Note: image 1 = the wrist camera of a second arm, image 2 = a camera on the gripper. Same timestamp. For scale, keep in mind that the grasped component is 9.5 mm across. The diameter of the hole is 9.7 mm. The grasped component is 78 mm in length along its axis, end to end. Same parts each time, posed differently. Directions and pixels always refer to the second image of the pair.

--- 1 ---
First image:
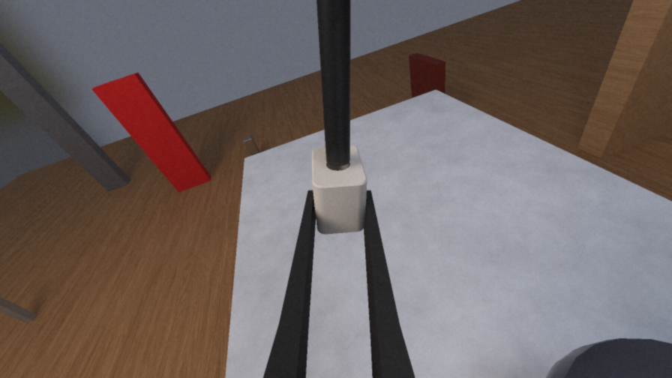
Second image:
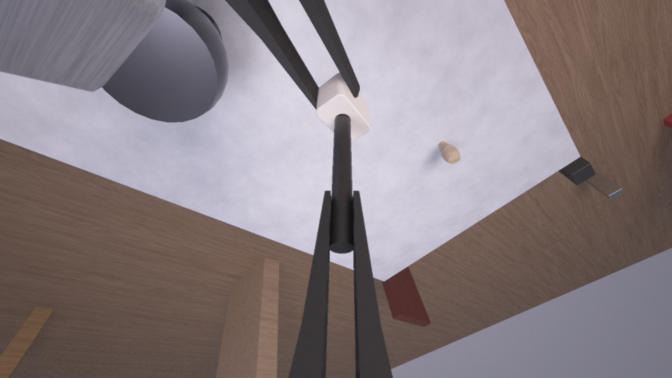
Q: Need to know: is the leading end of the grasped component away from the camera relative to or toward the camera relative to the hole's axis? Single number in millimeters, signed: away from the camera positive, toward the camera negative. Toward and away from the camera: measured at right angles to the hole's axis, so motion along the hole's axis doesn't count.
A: 0
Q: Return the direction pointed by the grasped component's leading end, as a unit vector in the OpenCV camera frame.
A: [0.02, -0.77, 0.63]

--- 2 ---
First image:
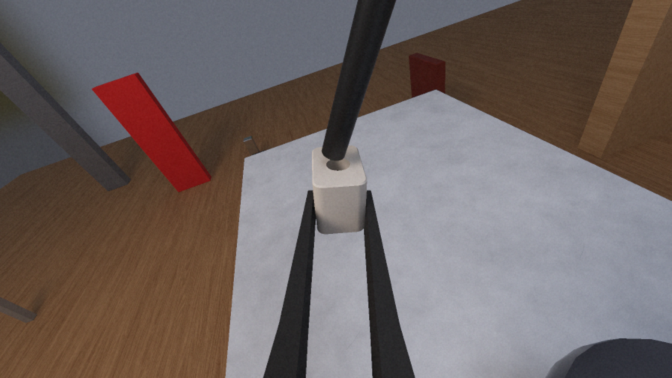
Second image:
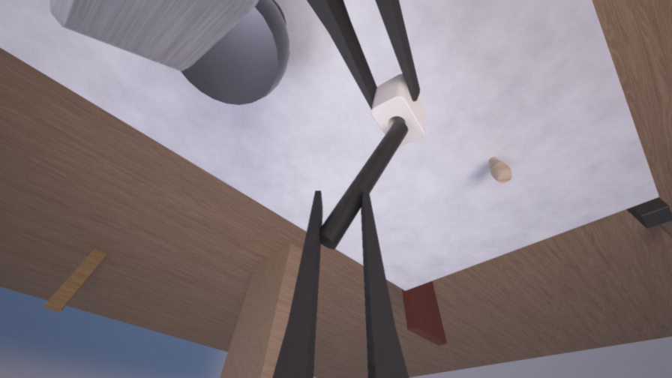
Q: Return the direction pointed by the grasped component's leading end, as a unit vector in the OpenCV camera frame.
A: [0.50, -0.69, 0.53]
